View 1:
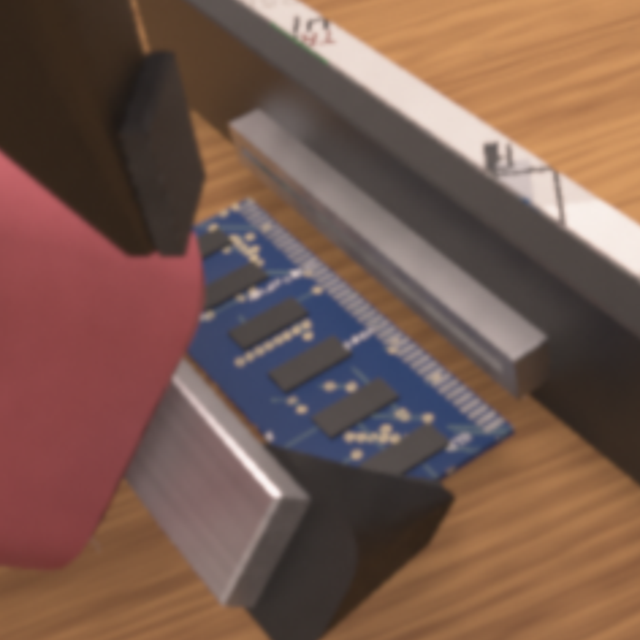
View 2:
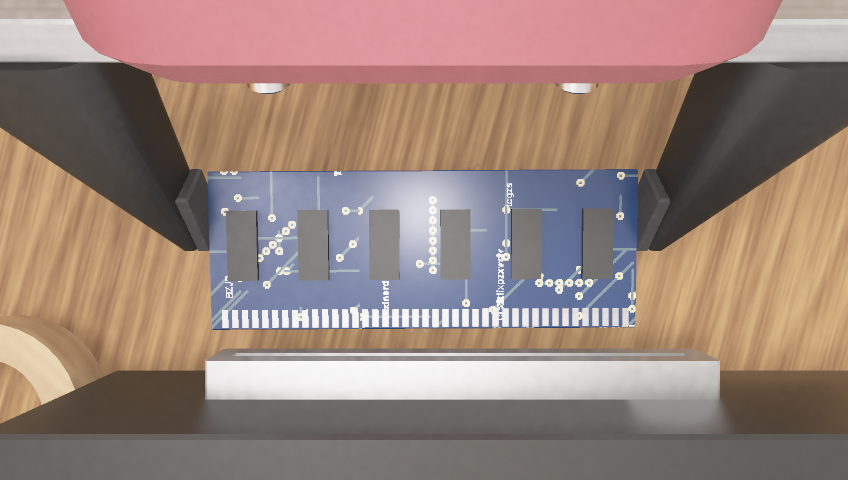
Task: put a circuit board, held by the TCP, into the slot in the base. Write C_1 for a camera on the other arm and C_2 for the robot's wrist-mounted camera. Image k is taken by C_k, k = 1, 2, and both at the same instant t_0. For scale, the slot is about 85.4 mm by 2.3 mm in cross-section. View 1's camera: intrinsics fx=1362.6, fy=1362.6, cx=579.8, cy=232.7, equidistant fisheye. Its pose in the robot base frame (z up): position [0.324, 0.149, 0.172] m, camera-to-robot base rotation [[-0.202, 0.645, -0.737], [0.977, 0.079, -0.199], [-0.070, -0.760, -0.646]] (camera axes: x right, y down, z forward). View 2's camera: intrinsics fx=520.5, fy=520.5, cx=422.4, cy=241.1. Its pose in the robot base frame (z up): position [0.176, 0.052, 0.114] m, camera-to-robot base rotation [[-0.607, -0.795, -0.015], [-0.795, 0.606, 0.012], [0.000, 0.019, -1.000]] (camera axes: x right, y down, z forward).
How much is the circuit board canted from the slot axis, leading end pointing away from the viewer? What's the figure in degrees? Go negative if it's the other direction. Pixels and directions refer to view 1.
2
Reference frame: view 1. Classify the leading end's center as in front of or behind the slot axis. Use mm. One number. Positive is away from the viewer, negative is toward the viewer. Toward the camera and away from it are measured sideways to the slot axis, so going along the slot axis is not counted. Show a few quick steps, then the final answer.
View 1: leading end at [366, 303], slot at [355, 246]
View 2: leading end at [423, 327], slot at [460, 354]
Let g be the gap along the axis, d the offset away from view 1's camera, and s the offset downward in view 1
s ≈ 9.7 mm
In view 1 it looks 3.3 mm out along the axis: 0.94 g + 0.33 d - 0.01 s = 3.3
In view 2 it looks -7.4 mm across the axis (right is positive): 0.68 d - 0.74 s = -7.4
Solving: g = 3.7 mm, d = -0.3 mm
Answer: -0.3
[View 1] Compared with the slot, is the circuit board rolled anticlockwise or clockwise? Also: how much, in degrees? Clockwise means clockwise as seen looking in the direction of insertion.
0°
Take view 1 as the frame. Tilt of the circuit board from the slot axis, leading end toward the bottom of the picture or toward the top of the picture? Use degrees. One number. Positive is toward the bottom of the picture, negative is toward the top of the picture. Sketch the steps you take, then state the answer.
Leading end at [366, 303]
30 mm back along its center line: [225, 382]
If it were straight, that would be at [226, 386]
The difference has a component of 4.1 px toward the top of the picture
At about 5.81 px/mm, that's 4.1 / 5.81 = 0.7 mm
Its tail end leans asin(0.7 / 30) = 1° that way, so its leading end points toward the bottom of the picture
Answer: 1
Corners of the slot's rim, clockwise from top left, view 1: [244, 148], [495, 359], [497, 369], [246, 157]
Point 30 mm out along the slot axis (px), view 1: [215, 327]
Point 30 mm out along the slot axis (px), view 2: [460, 195]
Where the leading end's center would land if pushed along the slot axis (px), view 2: [423, 346]
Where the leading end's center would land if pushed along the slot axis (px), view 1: [383, 293]
